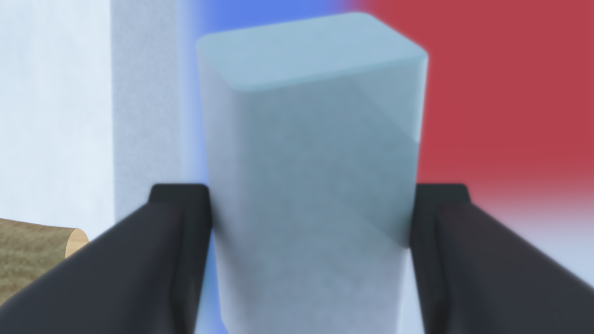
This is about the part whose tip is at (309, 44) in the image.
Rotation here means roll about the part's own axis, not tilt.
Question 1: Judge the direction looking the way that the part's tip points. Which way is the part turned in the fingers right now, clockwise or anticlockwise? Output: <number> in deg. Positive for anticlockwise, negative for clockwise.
-23.9
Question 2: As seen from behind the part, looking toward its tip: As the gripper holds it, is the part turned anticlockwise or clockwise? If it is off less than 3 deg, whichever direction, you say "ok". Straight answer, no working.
Clockwise
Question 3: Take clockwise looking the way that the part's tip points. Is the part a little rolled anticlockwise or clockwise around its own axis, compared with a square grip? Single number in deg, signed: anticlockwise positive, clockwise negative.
-23.9
